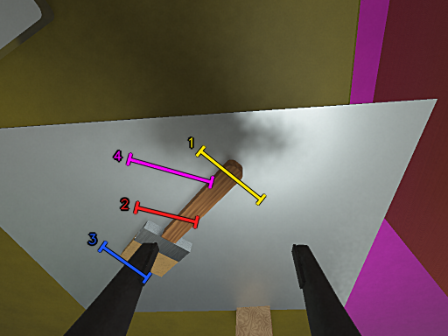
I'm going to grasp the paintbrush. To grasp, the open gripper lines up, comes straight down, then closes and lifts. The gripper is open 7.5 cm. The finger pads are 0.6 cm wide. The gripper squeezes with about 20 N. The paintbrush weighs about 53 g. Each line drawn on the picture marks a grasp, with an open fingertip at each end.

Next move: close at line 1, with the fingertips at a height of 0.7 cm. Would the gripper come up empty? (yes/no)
no
